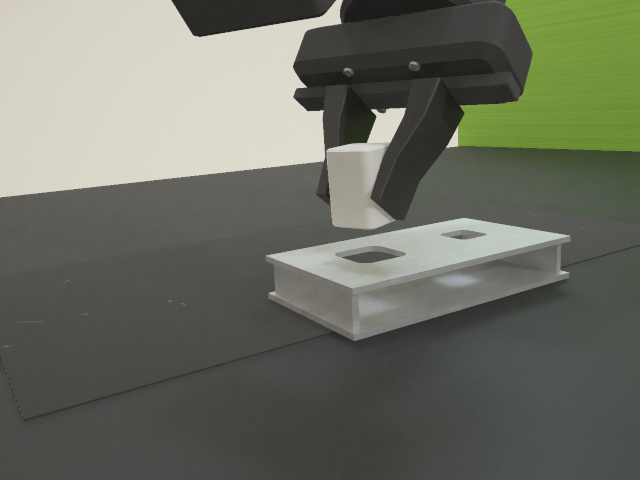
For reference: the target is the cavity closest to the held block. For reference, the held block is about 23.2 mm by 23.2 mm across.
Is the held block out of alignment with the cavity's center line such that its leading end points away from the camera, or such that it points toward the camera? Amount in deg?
Away, 2°
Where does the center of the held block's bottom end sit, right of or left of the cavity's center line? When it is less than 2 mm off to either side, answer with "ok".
ok
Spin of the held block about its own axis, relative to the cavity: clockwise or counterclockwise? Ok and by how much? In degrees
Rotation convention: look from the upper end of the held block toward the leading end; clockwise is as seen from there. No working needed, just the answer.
Counterclockwise, 19°
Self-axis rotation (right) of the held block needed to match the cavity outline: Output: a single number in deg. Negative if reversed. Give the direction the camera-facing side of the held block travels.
-19
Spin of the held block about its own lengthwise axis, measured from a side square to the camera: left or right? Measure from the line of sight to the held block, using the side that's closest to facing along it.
Left
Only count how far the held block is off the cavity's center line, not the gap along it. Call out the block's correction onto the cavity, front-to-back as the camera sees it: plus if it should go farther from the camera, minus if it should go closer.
+5 mm
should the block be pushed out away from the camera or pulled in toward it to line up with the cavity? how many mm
pushed out away from the camera, 5 mm
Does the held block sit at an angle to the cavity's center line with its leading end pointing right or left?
Right
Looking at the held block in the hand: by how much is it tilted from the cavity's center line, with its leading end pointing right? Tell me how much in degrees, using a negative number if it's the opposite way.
2
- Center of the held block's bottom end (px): [365, 222]
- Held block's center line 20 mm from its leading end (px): [362, 177]
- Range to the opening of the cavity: 28.0 cm
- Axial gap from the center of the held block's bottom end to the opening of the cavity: 16 mm
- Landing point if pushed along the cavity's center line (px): [366, 256]
